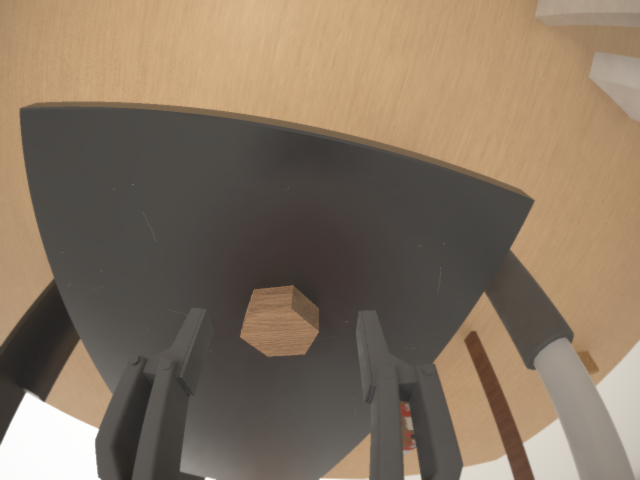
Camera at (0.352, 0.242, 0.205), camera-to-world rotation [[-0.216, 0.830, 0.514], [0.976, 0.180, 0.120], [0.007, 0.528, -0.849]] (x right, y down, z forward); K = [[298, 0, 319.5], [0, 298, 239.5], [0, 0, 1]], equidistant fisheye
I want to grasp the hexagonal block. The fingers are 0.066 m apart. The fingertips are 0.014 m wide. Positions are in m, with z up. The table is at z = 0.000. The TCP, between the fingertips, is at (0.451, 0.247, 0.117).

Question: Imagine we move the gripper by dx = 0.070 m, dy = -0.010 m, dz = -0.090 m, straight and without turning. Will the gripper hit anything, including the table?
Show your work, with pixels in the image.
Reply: Path of the gripper's tip: (281, 322) to (268, 294)
Height above the table: 0.117 m to 0.026 m
Nothing is in the way.
Answer: No
